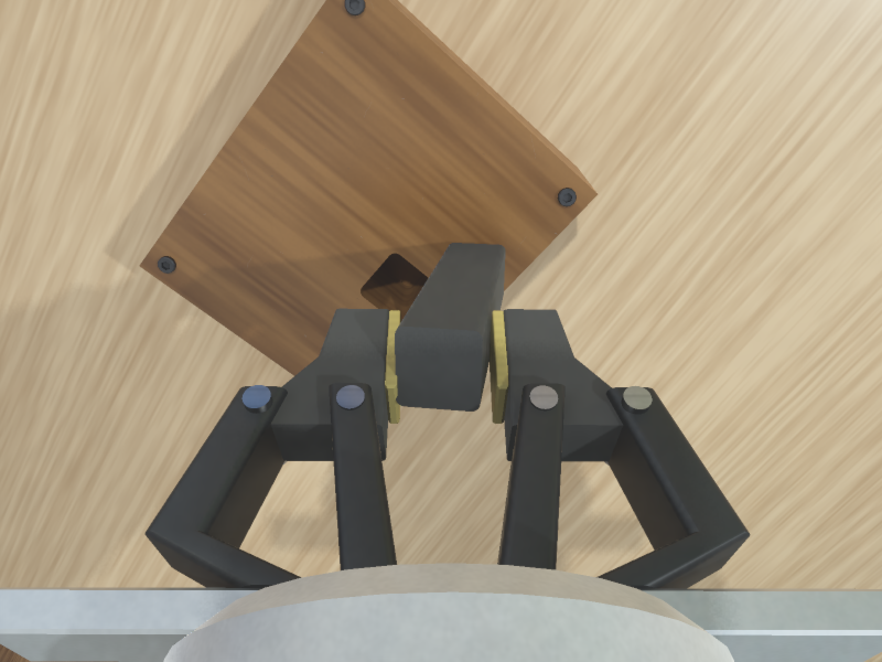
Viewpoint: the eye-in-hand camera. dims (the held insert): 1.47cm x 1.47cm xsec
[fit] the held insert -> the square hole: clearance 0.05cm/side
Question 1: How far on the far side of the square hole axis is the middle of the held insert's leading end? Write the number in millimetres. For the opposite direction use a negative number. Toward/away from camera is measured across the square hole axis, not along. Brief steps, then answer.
Leading end at [475, 271], square hole at [398, 289]
Gap along the axis ≈ 3.8 mm
Pushed straight in, it lands at [475, 266]
Its miss has a component of 28.4 px toward the camera
Scale that way ≈ 3.56 px/mm
Offset = 28.4 / 3.56 = 8.0 mm
So: -8.0
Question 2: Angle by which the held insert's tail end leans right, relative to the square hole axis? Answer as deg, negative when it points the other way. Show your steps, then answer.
Leading end at [475, 271]
50 mm back along its center line: [450, 338]
If it were straight, that would be at [482, 362]
The difference has a component of 34.9 px left
At about 5.27 px/mm, that's 34.9 / 5.27 = 6.6 mm
Its tail end leans asin(6.6 / 50) = 8° that way, so its leading end points right
So: -8
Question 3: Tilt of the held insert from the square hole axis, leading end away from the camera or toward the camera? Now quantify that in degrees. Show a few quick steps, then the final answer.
If it were straight, the held insert would be seen about 20° from end-on
It's seen about 16° from end-on
Its tail end leans 20 - 16 = 4° toward the camera, so its leading end points away from the camera
So: Away, 4 deg
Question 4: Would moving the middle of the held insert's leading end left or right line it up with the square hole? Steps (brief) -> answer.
Leading end at [475, 271], square hole at [398, 289]
Gap along the axis ≈ 3.8 mm
Pushed straight in, it lands at [475, 266]
Its miss has a component of 75.1 px right
Scale that way ≈ 3.79 px/mm
Offset = 75.1 / 3.79 = 19.8 mm
So: Left
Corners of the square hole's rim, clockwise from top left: [394, 250], [440, 287], [402, 327], [357, 292]
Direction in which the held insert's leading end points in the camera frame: [0.15, -0.33, 0.93]
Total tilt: 9 deg
